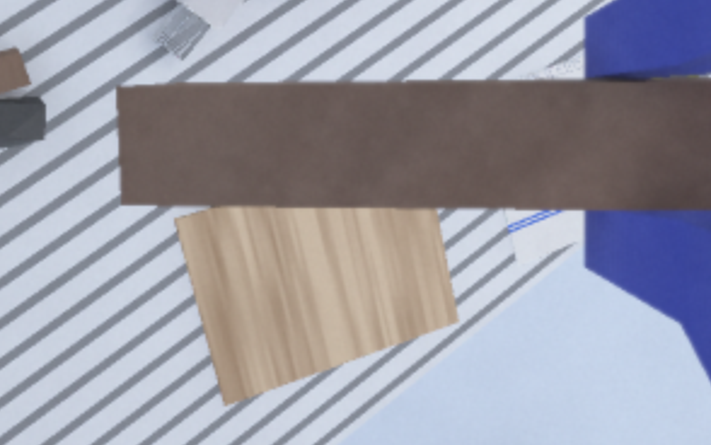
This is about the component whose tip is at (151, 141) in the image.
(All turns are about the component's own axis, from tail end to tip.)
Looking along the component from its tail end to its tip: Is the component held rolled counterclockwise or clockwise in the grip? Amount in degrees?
4 deg counterclockwise
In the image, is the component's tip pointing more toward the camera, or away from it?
away
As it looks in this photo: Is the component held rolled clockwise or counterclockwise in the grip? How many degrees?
4 deg counterclockwise
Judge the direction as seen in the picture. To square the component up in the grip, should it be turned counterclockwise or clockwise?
clockwise
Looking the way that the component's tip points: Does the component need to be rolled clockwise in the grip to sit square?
yes
